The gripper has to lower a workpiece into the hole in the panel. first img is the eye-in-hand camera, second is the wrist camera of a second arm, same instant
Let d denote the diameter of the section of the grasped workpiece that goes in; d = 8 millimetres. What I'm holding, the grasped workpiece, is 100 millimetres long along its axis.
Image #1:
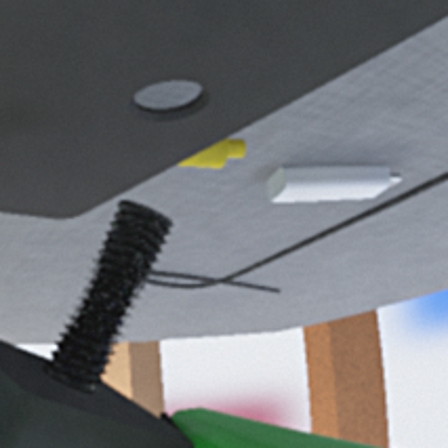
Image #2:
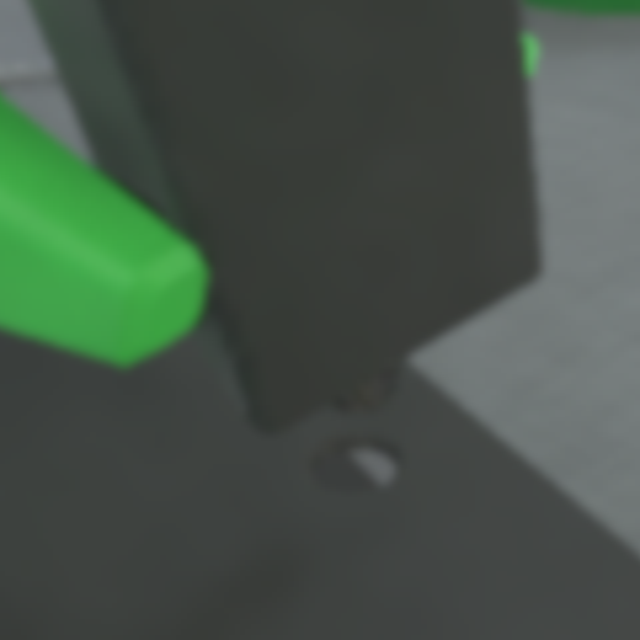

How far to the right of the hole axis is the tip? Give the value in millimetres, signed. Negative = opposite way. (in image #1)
-4.9

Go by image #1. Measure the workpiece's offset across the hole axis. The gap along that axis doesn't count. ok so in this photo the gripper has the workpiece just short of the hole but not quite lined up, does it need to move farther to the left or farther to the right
farther to the right

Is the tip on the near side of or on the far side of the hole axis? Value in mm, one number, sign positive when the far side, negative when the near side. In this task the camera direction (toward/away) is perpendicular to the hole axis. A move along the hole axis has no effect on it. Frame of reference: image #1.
3.1

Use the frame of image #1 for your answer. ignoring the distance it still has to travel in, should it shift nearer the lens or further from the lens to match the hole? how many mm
nearer the lens, 3.1 mm

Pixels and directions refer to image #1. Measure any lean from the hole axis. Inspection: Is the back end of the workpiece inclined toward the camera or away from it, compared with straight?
The back end is inclined 4.5° away from the camera.

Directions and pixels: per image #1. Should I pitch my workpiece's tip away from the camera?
Yes.

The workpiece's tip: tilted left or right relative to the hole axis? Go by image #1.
Right

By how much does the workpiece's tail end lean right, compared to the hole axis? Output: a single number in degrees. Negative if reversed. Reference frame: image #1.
-29.9
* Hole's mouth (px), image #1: (169, 102)
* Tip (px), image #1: (147, 211)
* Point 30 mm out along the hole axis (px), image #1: (200, 335)
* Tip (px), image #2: (360, 380)
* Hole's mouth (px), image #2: (351, 461)
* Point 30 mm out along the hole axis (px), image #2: (336, 198)
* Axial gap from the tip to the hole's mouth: 13.4 mm
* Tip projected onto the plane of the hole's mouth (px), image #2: (366, 492)
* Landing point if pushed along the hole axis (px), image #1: (135, 118)
